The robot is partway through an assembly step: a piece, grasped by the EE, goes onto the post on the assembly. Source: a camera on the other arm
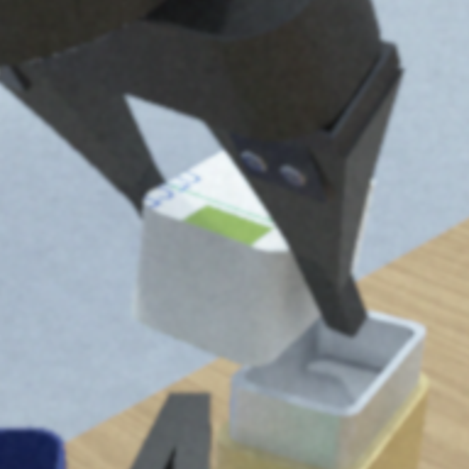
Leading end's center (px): (248, 295)
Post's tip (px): (333, 353)
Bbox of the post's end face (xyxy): [223, 298, 430, 420]
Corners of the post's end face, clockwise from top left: (223, 383), (319, 298), (430, 326), (351, 420)
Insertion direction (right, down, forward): [-0.04, 0.92, 0.40]
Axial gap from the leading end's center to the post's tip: 14.4 mm
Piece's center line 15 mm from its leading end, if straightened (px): (250, 239)

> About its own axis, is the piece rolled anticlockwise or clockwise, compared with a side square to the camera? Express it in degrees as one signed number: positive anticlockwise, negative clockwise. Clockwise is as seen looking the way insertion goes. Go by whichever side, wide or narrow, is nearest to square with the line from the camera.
-22.2

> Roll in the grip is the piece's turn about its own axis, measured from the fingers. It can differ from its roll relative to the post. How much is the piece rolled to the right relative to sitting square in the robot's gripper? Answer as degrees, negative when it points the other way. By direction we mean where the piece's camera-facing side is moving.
8.7

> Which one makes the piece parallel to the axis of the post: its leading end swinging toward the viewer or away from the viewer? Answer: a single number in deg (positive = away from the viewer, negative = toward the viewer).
-3.9

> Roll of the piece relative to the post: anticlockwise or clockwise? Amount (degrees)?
Anticlockwise, 0.7°

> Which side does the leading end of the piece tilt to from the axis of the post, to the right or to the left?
Left

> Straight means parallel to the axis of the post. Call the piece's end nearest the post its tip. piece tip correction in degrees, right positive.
6.6

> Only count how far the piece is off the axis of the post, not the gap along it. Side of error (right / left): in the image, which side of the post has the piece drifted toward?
Left

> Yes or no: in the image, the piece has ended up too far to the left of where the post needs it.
Yes
